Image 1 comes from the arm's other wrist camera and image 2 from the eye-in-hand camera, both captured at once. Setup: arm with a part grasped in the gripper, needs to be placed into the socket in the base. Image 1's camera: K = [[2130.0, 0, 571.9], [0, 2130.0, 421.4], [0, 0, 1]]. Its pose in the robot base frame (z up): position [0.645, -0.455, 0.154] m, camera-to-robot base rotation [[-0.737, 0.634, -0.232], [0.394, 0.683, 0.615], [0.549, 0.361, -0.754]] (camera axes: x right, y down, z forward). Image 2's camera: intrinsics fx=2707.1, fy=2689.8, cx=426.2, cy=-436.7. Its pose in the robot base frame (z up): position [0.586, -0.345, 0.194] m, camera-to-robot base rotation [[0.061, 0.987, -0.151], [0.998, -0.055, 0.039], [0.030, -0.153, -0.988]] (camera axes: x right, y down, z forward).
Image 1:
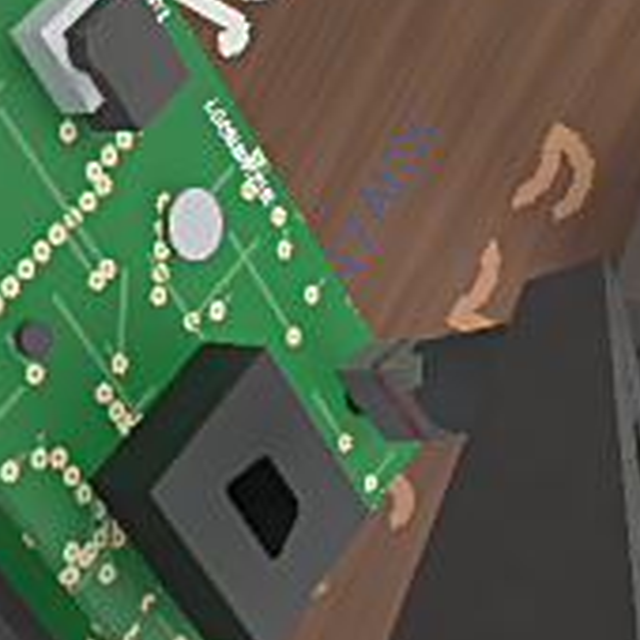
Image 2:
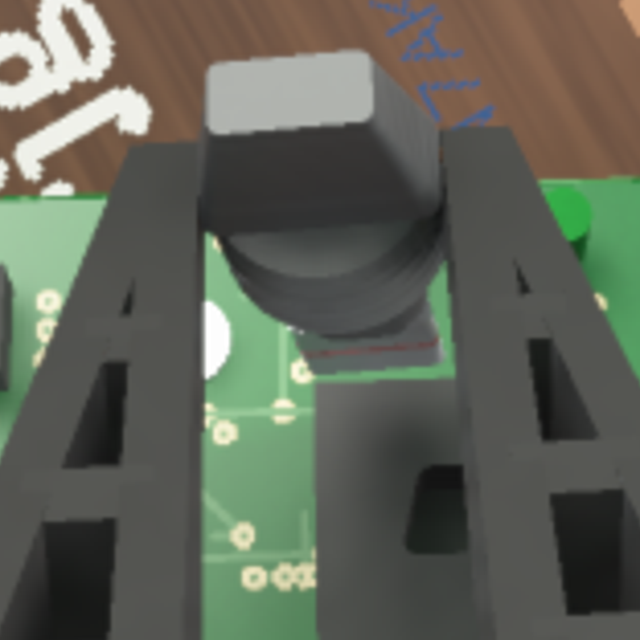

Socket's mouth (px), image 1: [266, 503]
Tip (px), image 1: [374, 386]
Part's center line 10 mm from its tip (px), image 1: [453, 385]
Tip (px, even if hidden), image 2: [375, 332]
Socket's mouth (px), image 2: [474, 507]
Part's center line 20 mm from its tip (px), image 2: [342, 239]
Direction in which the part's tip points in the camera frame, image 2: [0.09, 0.54, 0.84]
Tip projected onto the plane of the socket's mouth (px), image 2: [375, 373]
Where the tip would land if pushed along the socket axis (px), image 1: [290, 377]
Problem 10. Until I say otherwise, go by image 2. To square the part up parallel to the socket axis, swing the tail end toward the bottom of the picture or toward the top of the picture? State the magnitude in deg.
1° down
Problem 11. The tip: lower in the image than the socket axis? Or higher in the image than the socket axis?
Higher
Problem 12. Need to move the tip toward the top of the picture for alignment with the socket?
No
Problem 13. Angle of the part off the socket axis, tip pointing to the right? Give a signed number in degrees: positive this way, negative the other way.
+6
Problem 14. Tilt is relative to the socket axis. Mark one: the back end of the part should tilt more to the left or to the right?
right
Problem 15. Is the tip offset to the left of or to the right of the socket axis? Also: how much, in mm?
7 mm left
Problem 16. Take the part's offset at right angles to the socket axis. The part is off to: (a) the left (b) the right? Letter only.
a
